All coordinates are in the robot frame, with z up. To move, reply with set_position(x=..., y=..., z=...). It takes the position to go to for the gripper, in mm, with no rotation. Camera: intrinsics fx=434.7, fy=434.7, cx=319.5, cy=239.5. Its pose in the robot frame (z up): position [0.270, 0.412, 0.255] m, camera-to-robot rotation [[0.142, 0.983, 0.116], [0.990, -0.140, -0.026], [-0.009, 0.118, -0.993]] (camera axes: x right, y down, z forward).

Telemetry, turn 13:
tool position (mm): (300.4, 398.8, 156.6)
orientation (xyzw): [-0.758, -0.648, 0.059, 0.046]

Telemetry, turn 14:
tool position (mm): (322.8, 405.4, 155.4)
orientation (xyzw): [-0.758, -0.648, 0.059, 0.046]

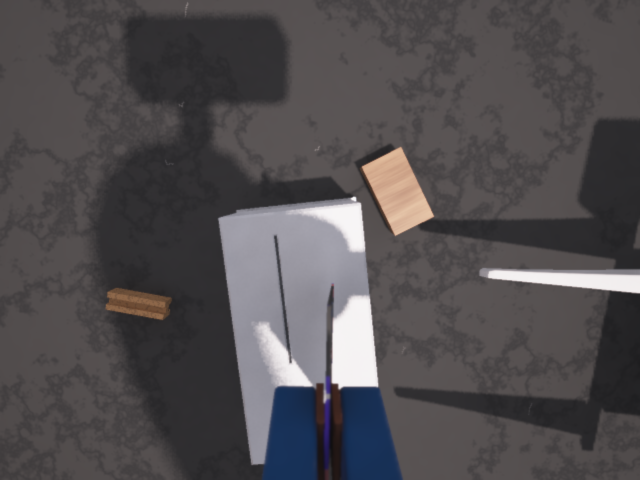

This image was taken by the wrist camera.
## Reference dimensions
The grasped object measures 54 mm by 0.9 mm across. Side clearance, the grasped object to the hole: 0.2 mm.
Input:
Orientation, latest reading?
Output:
[-0.758, -0.648, 0.059, 0.046]

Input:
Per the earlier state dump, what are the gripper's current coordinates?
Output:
(322.8, 405.4, 155.4)

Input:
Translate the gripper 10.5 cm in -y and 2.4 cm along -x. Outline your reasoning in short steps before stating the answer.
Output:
Now at (322.8, 405.4, 155.4)
Move by (-24.0, -105.0, 0.0)
x: 322.8 - 24.0 = 298.8
y: 405.4 - 105.0 = 300.4
z: 155.4 + 0.0 = 155.4
Final answer: set_position(x=298.8, y=300.4, z=155.4)

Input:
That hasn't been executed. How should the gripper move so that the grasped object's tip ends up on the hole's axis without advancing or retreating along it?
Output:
set_position(x=301.8, y=388.2, z=155.4)
